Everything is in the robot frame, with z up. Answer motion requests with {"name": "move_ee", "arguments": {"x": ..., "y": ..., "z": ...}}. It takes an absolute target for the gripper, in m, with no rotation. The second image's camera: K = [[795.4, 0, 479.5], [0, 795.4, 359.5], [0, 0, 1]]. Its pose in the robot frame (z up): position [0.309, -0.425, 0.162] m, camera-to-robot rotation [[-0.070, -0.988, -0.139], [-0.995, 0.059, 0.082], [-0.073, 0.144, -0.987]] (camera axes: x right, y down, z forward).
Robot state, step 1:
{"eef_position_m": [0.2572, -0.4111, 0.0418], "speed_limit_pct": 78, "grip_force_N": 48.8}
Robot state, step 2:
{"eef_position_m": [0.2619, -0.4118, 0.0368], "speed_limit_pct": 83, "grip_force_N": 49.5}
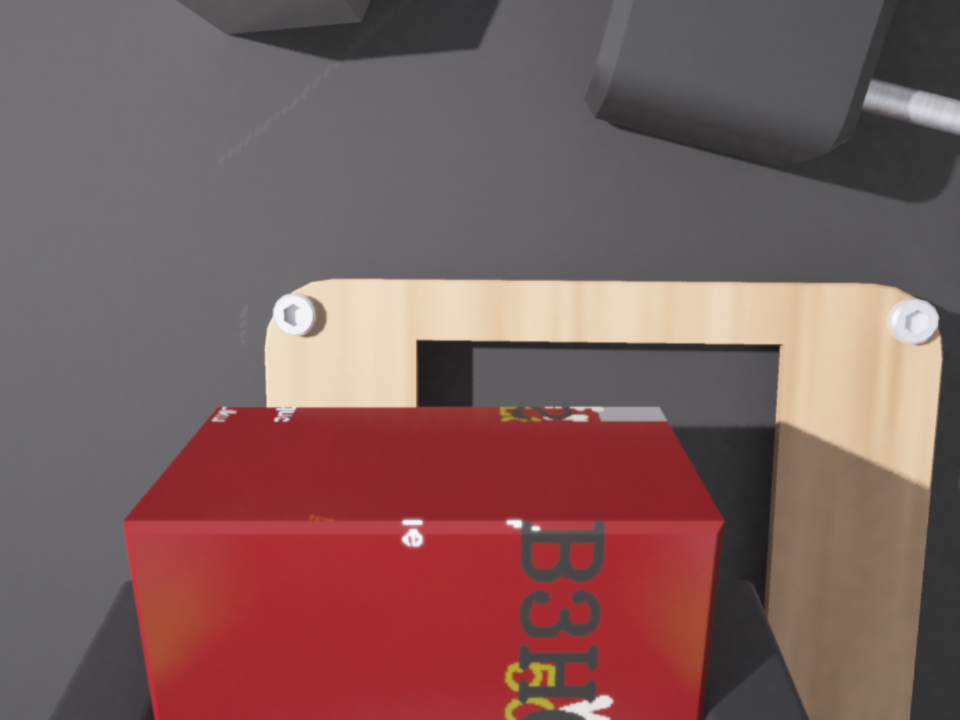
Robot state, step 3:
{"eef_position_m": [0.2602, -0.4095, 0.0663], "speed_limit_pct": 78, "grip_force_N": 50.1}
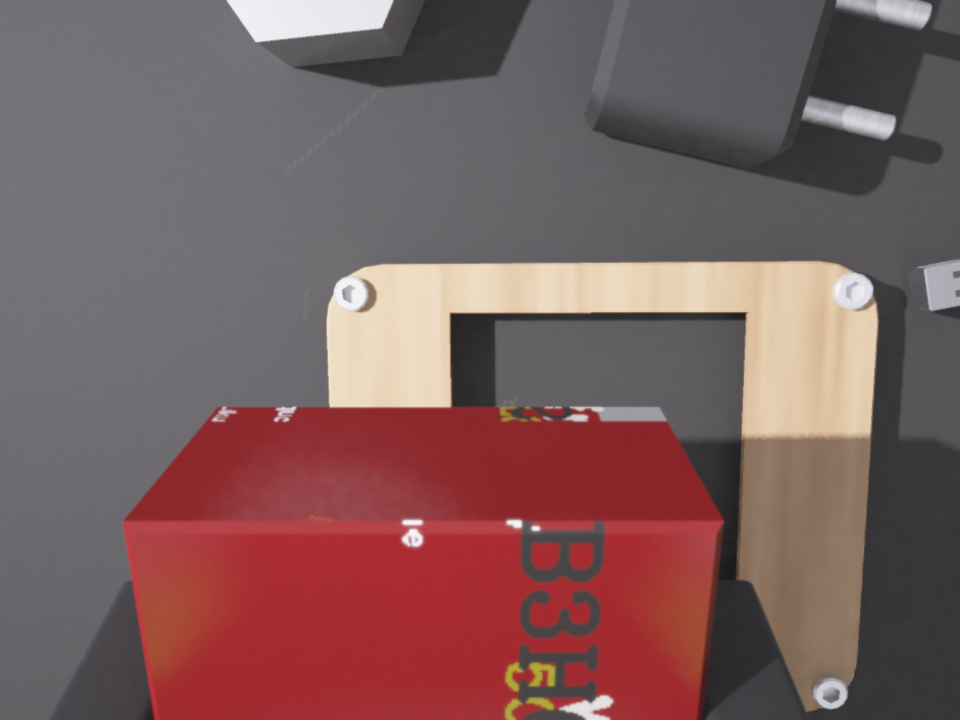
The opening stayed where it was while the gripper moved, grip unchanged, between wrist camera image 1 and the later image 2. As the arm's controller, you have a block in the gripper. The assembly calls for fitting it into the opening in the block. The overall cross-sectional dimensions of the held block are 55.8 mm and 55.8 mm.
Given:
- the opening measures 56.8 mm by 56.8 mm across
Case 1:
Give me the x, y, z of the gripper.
[0.2602, -0.4095, 0.0663]

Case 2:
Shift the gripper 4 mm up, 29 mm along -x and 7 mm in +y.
{"name": "move_ee", "arguments": {"x": 0.2312, "y": -0.4025, "z": 0.0703}}

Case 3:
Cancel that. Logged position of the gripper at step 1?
[0.2572, -0.4111, 0.0418]
